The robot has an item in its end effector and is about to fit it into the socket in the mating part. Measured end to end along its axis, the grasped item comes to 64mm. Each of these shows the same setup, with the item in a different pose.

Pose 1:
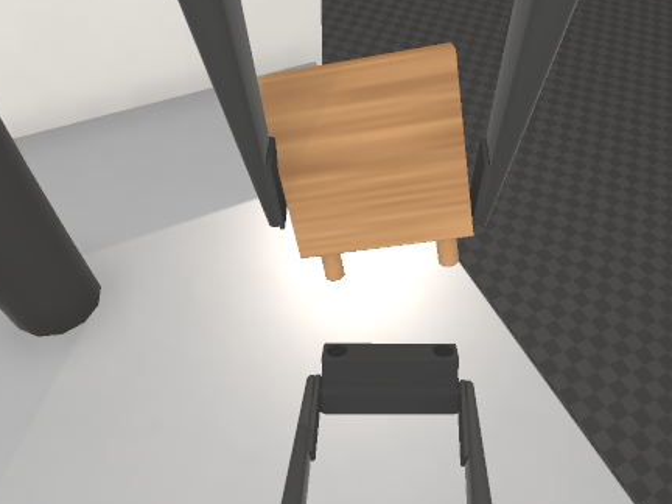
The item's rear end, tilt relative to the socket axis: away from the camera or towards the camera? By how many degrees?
Towards, 1 degree
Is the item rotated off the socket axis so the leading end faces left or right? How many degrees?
Right, 9 degrees
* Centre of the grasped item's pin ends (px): (391, 270)
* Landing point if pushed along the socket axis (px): (390, 350)
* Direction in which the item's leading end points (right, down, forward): [0.17, 0.88, 0.45]

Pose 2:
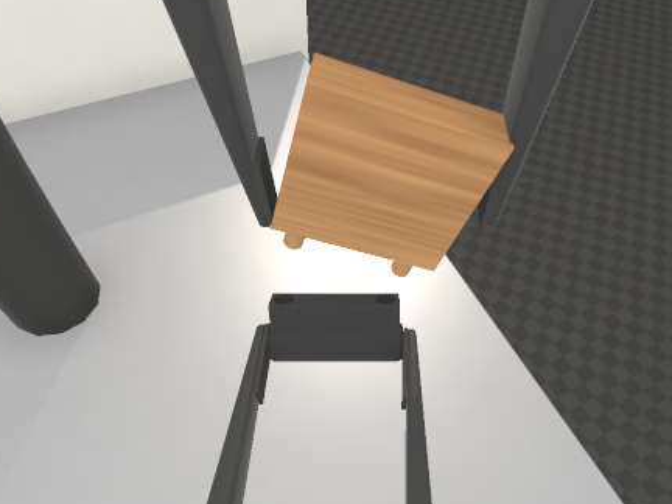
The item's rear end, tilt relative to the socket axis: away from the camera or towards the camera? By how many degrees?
Towards, 27 degrees
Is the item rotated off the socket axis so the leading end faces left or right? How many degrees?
Left, 16 degrees
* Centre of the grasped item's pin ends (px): (347, 257)
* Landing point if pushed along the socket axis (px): (348, 310)
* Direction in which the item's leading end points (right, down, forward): [-0.30, 0.58, 0.76]

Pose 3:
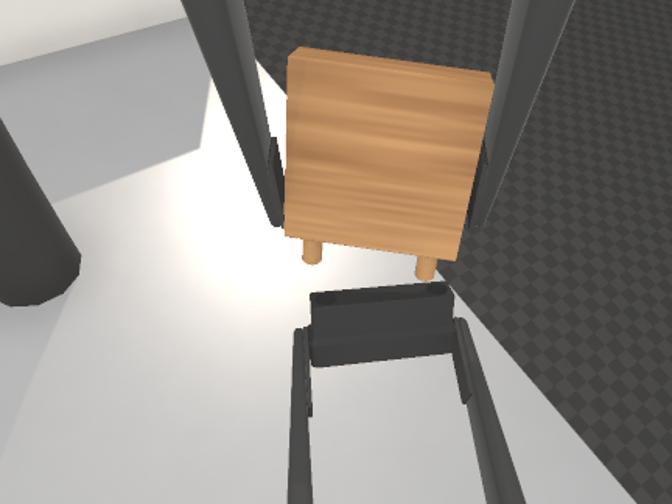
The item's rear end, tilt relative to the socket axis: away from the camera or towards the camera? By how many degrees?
Towards, 3 degrees
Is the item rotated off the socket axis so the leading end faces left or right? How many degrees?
Left, 6 degrees
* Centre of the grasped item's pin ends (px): (367, 268)
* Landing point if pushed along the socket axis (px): (367, 288)
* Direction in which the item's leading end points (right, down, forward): [-0.11, 0.83, 0.54]
